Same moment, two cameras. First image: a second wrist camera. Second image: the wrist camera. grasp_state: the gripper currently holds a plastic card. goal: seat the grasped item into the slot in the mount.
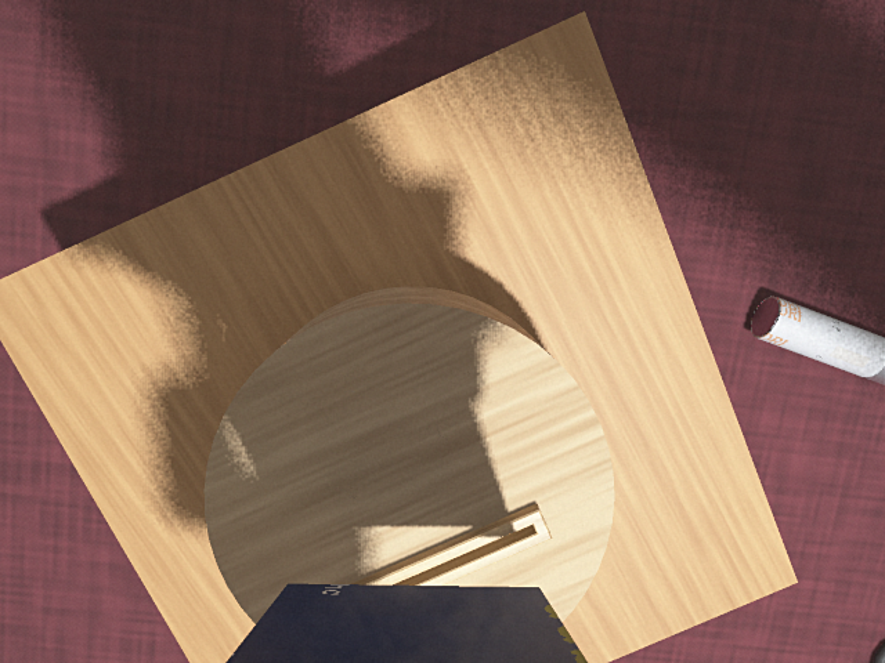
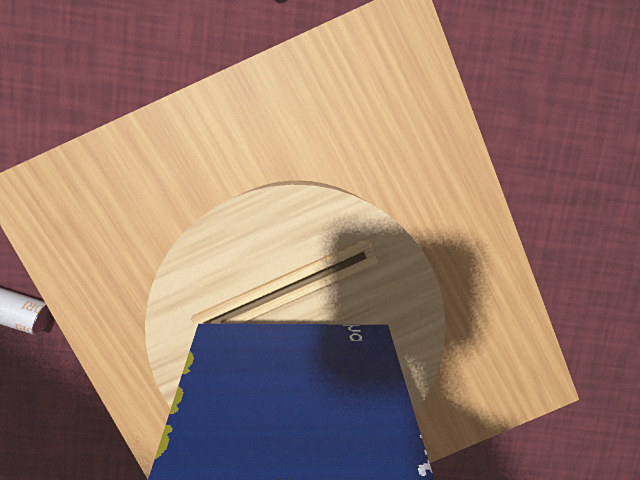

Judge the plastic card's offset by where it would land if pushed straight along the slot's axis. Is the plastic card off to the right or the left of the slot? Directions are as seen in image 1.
It's off to the left.
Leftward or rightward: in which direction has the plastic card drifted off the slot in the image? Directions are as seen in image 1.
Leftward
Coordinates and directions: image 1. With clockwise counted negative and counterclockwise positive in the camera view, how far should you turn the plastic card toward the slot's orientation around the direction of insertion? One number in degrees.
+26°
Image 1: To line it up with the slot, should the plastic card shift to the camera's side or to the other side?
the other side
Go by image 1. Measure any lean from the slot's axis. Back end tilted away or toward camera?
toward
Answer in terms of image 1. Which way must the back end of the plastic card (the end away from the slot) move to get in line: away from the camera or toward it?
Away from the camera
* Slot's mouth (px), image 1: [428, 575]
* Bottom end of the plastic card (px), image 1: [414, 587]
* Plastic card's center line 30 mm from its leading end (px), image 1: [411, 638]
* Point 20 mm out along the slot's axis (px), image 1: [430, 628]
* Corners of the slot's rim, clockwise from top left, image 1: [321, 616], [533, 524], [537, 533], [325, 624]
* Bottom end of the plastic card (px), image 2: [294, 324]
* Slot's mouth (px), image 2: [284, 291]
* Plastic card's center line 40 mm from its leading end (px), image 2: [293, 443]
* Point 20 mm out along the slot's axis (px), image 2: [281, 311]
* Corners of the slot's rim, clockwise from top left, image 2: [202, 322], [363, 251], [366, 258], [206, 329]
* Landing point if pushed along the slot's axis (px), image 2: [295, 308]
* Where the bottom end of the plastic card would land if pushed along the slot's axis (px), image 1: [414, 552]
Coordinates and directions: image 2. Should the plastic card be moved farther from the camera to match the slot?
No
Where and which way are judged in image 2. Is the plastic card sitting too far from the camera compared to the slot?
Yes
